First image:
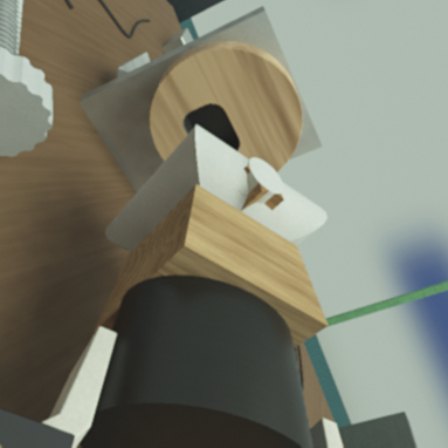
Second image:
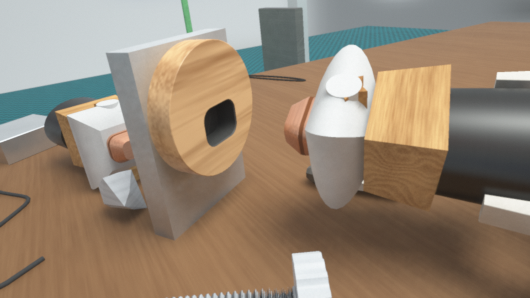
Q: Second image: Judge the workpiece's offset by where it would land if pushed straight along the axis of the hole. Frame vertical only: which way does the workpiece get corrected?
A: Toward the bottom
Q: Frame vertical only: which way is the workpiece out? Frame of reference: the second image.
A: Toward the top
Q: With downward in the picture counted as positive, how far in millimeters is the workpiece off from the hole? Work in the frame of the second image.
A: -3 mm
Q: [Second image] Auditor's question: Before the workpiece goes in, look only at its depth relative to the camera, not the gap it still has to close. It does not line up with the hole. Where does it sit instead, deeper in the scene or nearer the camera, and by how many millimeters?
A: Deeper in the scene, 1 mm
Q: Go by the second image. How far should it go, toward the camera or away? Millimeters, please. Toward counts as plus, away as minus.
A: +1 mm
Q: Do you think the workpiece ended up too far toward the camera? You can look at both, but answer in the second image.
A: No
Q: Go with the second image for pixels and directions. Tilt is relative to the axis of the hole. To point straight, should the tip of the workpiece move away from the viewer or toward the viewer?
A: away
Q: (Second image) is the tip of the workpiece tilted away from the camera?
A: no
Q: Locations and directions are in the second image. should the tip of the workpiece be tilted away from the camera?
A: yes
